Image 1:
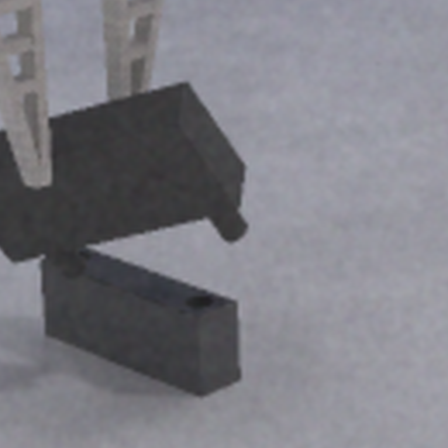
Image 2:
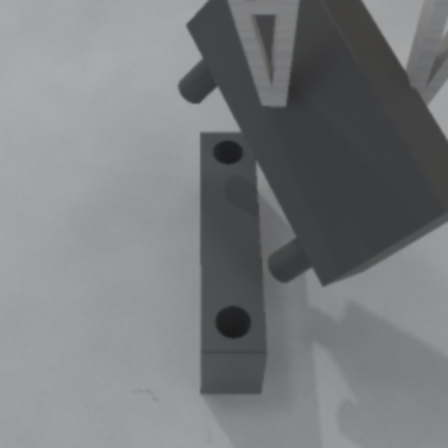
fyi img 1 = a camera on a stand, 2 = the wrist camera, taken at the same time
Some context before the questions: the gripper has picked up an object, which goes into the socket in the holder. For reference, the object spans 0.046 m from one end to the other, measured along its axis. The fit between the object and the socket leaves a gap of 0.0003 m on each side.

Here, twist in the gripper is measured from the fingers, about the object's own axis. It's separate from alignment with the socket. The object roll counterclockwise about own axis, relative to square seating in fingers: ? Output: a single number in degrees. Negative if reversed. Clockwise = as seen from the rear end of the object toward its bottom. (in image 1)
31

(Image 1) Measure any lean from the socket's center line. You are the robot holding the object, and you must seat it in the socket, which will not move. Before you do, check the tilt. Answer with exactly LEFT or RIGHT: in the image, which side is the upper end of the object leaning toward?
LEFT

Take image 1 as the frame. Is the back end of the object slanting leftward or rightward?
It slants leftward.

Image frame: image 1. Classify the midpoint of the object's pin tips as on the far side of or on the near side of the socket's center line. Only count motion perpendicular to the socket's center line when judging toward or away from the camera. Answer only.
Near side

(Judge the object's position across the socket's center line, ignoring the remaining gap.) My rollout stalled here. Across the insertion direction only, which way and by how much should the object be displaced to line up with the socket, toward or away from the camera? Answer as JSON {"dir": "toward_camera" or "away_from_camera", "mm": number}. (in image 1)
{"dir": "away_from_camera", "mm": 5.9}

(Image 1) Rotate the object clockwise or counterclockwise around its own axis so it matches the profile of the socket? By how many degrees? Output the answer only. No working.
Clockwise, 31 deg

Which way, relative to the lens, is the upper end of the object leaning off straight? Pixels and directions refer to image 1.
Toward the lens

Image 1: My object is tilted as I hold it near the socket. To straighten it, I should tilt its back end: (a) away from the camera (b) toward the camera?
a

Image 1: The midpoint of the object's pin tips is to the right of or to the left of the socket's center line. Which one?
Right

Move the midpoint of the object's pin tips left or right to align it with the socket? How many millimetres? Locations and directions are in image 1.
Left, 4.9 mm

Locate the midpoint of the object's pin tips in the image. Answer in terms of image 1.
[154, 251]

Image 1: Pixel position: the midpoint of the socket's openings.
[136, 279]

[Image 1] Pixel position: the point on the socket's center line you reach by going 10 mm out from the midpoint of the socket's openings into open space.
[134, 242]

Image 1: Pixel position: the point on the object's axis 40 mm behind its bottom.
[76, 148]

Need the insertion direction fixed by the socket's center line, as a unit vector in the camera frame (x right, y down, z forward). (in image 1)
[0.04, 0.91, 0.42]

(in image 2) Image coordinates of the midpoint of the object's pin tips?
[232, 177]

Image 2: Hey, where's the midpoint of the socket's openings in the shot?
[230, 230]

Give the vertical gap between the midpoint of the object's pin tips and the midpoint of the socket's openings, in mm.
9.6 mm

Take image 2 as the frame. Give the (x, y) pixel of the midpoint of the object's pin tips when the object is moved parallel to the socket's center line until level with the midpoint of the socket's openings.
[230, 202]

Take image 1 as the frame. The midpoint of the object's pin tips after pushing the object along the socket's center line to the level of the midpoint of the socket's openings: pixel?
[156, 287]
